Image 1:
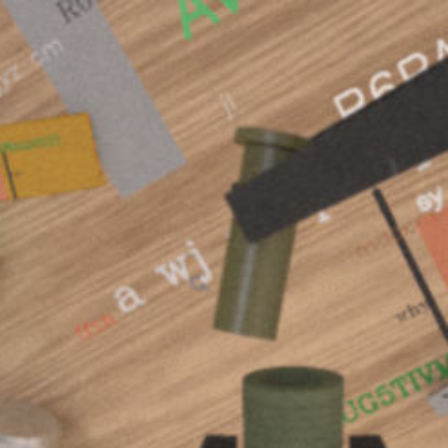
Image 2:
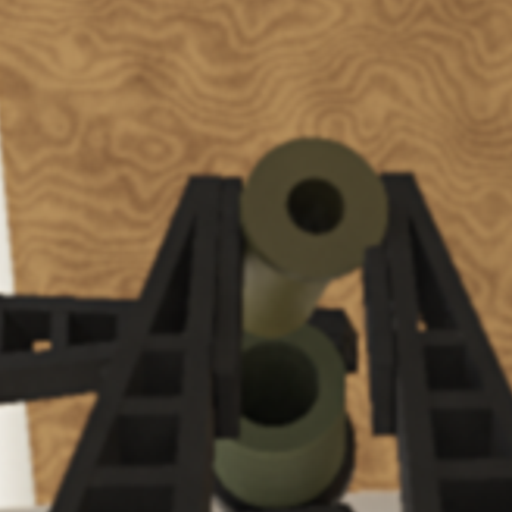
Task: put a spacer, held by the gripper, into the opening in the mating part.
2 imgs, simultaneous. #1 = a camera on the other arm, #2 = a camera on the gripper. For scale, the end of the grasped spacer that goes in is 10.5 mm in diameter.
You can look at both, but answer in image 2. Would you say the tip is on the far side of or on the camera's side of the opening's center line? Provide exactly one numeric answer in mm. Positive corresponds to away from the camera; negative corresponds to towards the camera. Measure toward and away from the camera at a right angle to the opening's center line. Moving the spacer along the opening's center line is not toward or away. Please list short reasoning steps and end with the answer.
Image 2: tip at (269,291), opening at (273,383)
Image 1: tip at (244,334), opening at (293,378)
Let g be the gap along the axis, d the offset away from image 2's camera, and s the offset to the right in image 2
s ≈ 0.1 mm
In image 2 it looks 10.2 mm out along the axis: 0.39 g + 0.92 d = 10.2
In image 1 it looks 7.1 mm out along the axis: 0.97 g - 0.01 d + 0.26 s = 7.1
Solving: g = 7.4 mm, d = 8.0 mm
Final answer: +8.0
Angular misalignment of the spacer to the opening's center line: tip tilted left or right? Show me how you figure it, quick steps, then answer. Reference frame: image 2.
Tip at (269,291)
30 mm back along its center line: (313,209)
If it were straight, that would be at (262,154)
The difference has a component of 48.4 px right
At about 10.33 px/mm, that's 48.4 / 10.33 = 4.7 mm
Its tail end leans asin(4.7 / 30) = 9° that way, so its tip points left
Final answer: left
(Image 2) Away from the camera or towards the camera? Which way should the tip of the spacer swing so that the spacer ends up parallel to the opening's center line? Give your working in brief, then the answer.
Tip at (269,291)
30 mm back along its center line: (313,209)
If it were straight, that would be at (262,154)
The difference has a component of 52.7 px towards the camera
At about 9.02 px/mm, that's 52.7 / 9.02 = 5.8 mm
Its tail end leans asin(5.8 / 30) = 11° that way, so its tip points away from the camera
Final answer: towards
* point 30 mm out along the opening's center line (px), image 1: (293,189)
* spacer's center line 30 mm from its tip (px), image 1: (278,144)
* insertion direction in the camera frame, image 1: [0.00, 0.95, 0.31]
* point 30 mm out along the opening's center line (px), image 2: (267,262)
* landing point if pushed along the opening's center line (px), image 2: (271,320)
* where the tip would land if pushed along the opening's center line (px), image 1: (244,378)
